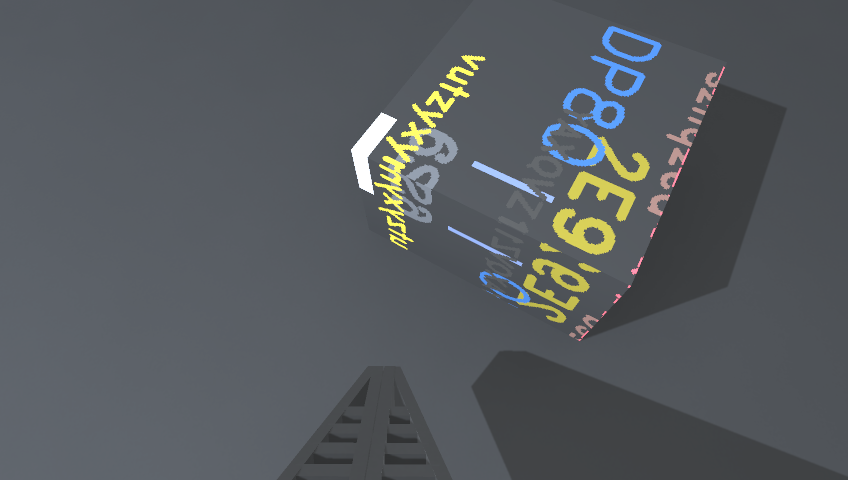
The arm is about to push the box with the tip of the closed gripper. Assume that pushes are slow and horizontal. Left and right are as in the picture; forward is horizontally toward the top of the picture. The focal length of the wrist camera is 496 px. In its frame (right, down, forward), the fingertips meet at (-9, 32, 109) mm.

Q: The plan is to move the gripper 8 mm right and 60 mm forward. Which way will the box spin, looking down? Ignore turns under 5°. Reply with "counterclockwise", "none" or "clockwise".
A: clockwise

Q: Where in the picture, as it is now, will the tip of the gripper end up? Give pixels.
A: (422, 162)

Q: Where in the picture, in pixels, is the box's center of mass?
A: (533, 152)

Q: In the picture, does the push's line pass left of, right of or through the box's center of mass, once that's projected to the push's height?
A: Left of it
